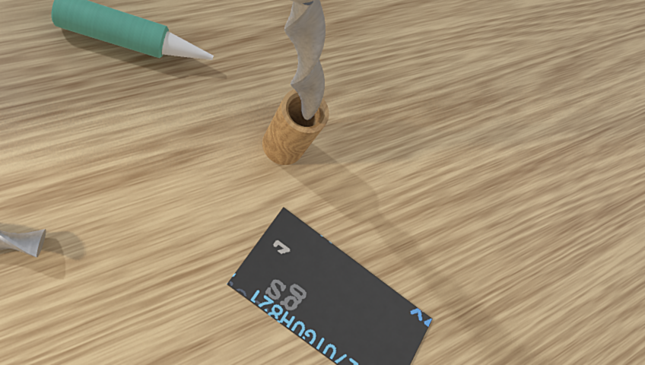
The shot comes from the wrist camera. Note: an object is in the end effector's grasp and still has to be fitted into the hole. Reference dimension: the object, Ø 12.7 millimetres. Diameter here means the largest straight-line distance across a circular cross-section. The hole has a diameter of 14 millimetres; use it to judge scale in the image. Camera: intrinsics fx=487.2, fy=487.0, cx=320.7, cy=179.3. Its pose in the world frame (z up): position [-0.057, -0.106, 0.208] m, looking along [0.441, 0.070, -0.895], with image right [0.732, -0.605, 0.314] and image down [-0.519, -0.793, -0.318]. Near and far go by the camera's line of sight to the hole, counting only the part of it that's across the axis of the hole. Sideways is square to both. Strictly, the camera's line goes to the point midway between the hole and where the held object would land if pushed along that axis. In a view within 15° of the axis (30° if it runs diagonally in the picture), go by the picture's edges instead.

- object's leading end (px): [308, 105]
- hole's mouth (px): [305, 110]
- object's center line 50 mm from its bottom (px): [304, 27]
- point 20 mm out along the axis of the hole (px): [320, 86]
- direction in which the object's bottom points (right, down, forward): [0.00, 0.33, 0.94]
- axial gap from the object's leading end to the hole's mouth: 4.0 mm
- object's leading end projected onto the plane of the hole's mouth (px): [305, 110]
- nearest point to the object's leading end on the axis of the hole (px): [308, 105]
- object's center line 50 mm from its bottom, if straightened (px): [355, 32]
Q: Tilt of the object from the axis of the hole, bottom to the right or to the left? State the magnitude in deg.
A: right, 16°
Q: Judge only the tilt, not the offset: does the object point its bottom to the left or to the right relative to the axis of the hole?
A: right
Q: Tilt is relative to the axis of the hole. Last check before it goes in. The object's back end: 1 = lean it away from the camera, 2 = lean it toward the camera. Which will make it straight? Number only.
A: 1
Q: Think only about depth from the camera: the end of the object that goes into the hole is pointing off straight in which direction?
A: Away from the camera
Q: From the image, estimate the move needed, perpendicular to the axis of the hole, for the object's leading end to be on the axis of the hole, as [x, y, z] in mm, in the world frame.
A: [-0.1, 0.1, 0.0]
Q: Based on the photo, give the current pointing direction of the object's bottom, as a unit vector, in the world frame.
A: [0.24, -0.20, -0.95]
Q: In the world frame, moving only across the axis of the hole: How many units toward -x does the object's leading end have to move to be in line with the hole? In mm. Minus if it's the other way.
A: +0.1
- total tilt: 18°
